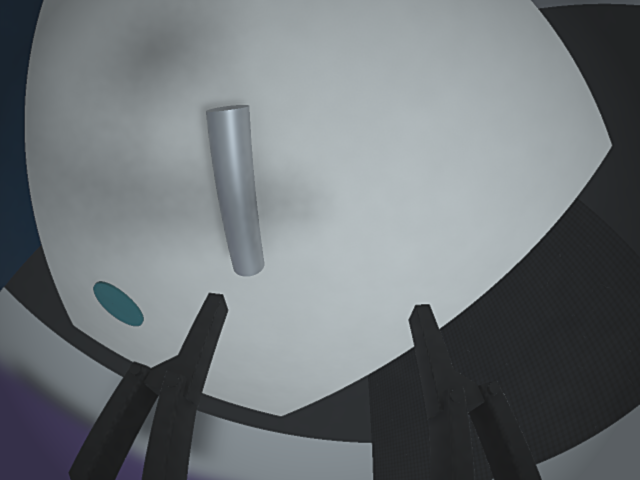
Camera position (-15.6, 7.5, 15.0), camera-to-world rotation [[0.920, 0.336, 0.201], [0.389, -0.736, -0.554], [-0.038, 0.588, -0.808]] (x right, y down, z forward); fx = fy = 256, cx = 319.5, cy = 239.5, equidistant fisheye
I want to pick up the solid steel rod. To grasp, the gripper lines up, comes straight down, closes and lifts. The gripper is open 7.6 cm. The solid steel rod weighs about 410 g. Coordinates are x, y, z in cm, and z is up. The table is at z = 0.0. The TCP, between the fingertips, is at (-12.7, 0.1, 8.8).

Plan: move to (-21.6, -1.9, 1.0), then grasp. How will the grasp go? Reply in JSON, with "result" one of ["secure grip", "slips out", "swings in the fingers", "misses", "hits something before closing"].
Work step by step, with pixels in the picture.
Open fingertips: (147, 190) and (241, 189)
Their height above the table: 1.0 cm
Way in: a finger hits the solid steel rod at (235, 207).
Answer: {"result": "hits something before closing"}

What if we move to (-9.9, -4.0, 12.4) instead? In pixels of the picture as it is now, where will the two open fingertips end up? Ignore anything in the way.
(257, 423) and (414, 425)

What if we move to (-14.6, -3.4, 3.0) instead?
(218, 255) and (333, 263)

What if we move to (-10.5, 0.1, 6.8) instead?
(283, 285) and (436, 290)
